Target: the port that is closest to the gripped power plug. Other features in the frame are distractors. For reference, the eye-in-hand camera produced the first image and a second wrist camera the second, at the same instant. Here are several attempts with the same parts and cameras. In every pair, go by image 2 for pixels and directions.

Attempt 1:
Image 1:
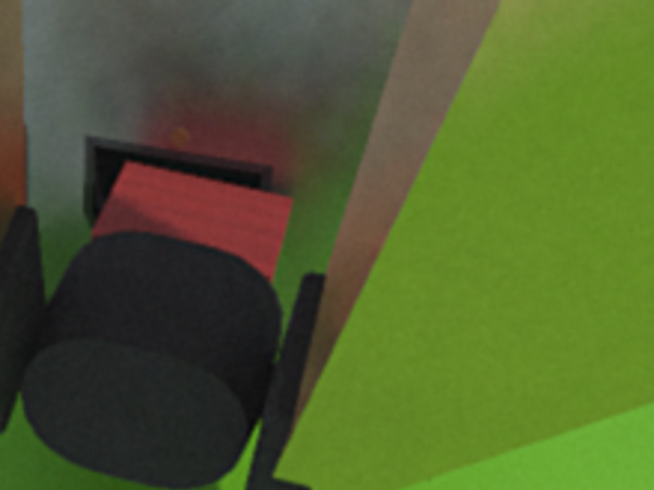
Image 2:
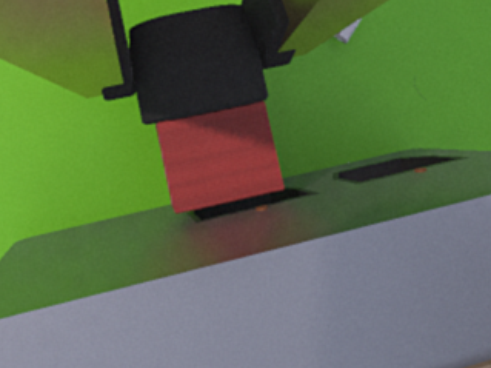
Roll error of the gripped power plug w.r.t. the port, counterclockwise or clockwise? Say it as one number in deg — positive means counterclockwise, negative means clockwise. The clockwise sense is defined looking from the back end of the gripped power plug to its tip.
-3

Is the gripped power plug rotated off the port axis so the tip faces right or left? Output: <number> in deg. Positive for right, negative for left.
0

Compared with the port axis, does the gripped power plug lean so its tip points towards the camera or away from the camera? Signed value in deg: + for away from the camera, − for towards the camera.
0
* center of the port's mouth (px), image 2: [245, 201]
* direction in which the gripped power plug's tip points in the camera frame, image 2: [0.20, 0.98, -0.09]

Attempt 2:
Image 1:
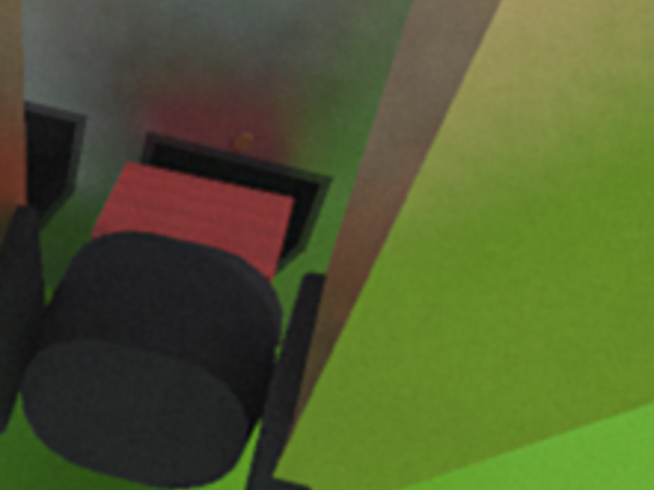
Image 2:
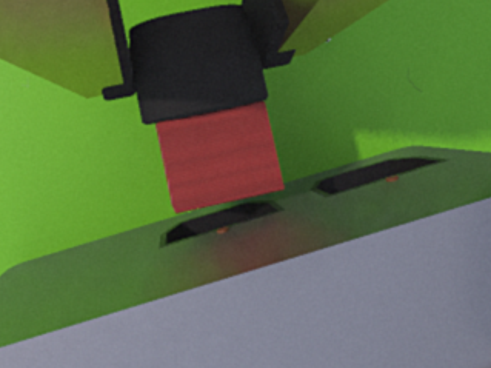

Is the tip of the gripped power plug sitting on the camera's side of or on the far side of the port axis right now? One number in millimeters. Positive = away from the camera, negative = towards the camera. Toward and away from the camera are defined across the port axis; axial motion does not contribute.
0.7

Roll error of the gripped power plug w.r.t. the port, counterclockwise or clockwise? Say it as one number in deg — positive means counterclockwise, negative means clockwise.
4

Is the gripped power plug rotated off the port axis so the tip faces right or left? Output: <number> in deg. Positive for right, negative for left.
-5

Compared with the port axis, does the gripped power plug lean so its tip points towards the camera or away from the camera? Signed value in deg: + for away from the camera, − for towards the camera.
0
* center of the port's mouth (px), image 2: [218, 219]
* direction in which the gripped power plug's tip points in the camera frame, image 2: [0.20, 0.98, -0.09]

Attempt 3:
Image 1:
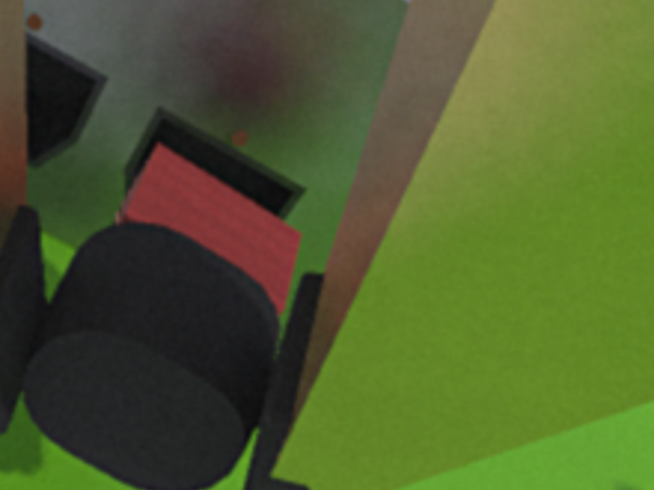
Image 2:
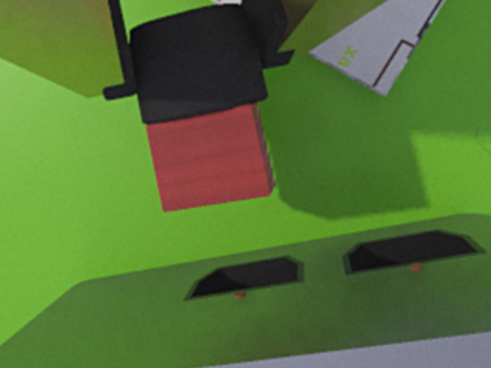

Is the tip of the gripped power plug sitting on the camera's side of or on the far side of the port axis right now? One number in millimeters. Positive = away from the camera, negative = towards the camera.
-5.6

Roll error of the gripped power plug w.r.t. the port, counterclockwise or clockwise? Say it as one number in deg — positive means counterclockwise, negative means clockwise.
-2

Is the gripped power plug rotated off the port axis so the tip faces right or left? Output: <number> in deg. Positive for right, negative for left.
-2

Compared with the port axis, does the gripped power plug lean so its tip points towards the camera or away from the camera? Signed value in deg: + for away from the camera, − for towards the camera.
0
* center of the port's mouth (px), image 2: [247, 275]
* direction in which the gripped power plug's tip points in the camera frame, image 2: [0.20, 0.98, -0.09]

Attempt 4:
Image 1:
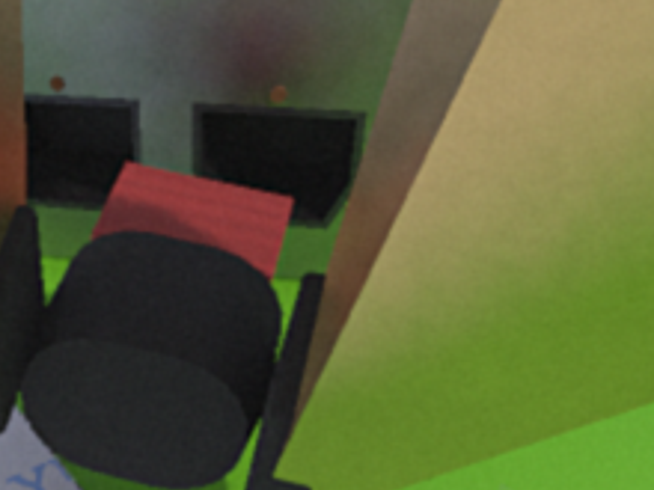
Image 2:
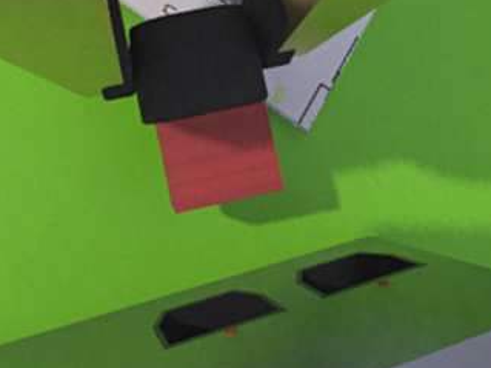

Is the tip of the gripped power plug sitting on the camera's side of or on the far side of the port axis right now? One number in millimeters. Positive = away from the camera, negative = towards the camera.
-0.1

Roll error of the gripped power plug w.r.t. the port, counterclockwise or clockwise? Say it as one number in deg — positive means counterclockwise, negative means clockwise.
-9

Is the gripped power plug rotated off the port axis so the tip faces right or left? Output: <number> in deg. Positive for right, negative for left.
0

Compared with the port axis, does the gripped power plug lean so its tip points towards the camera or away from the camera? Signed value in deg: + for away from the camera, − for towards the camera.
0
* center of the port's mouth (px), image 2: [212, 313]
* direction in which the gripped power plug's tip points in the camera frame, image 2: [0.20, 0.98, -0.09]
